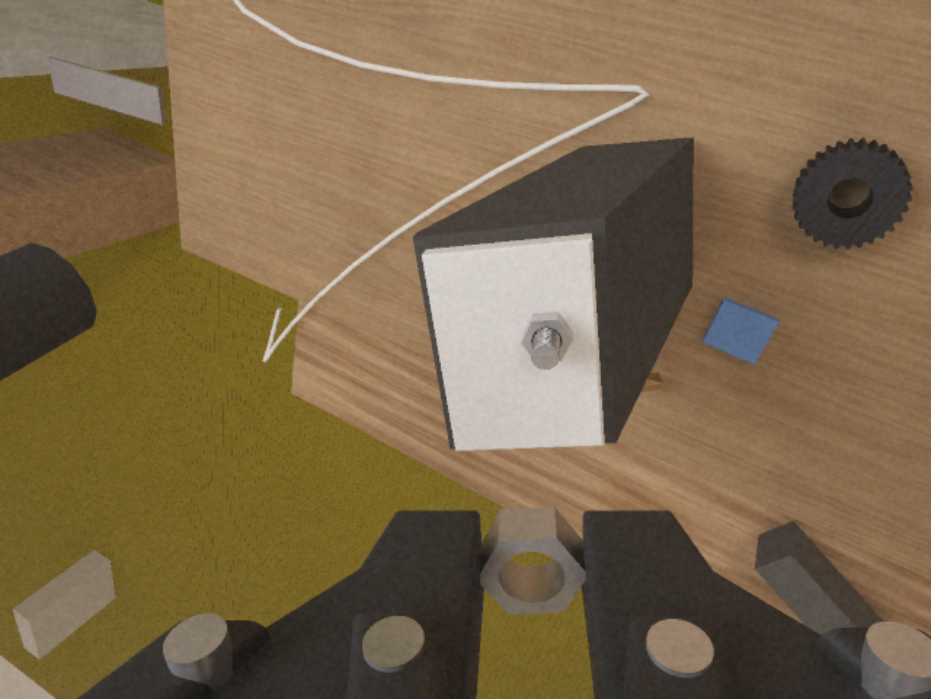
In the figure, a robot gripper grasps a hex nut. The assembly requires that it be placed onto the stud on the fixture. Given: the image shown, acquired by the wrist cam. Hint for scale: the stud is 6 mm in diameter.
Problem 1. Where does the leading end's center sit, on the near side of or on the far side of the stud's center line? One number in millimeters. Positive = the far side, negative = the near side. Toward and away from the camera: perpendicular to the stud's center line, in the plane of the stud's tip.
-8
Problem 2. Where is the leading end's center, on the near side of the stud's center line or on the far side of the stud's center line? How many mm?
8 mm to the near side
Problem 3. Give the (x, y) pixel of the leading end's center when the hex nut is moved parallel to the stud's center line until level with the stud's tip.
(551, 319)
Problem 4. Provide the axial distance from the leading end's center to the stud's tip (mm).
64
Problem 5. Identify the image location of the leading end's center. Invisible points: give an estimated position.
(531, 542)
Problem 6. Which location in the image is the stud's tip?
(545, 357)
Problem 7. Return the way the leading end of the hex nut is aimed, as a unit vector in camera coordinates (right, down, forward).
[0.06, -0.43, 0.90]
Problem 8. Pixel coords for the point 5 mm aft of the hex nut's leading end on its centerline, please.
(531, 577)
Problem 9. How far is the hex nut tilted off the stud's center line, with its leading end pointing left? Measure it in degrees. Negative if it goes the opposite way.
4
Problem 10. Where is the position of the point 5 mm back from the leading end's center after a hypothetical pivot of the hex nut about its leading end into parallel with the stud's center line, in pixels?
(528, 576)
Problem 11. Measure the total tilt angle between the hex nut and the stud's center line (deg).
4
